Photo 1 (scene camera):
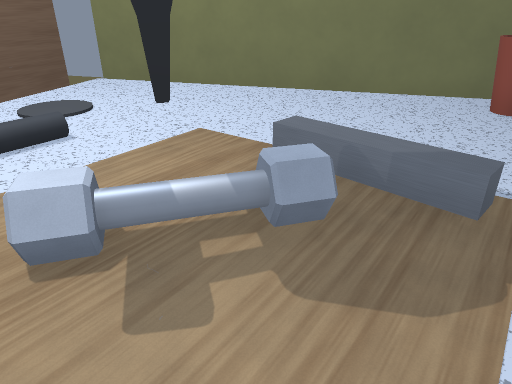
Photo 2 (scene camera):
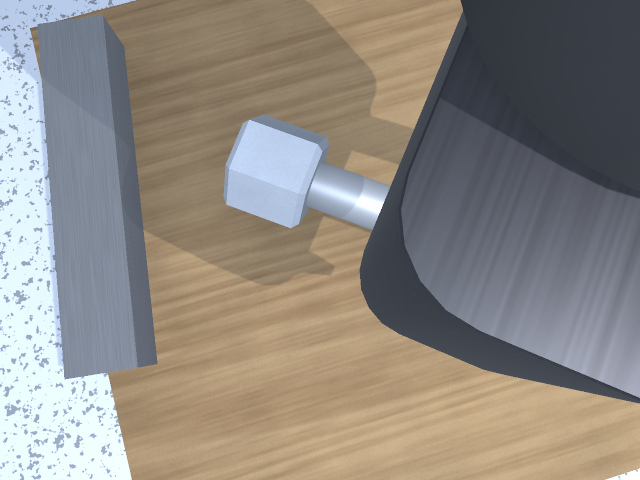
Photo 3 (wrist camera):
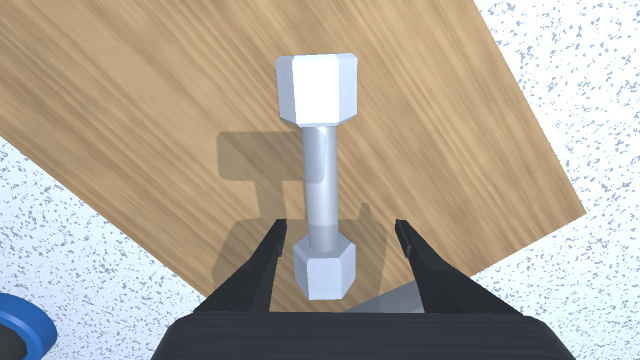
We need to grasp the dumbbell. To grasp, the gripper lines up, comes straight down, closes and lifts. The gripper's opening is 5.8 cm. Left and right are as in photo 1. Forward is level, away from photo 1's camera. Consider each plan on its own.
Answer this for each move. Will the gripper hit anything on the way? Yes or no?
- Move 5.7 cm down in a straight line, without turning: No
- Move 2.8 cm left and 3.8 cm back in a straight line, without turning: No
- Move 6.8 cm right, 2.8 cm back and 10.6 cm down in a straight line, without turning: Yes
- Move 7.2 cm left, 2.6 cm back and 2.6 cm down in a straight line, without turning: No
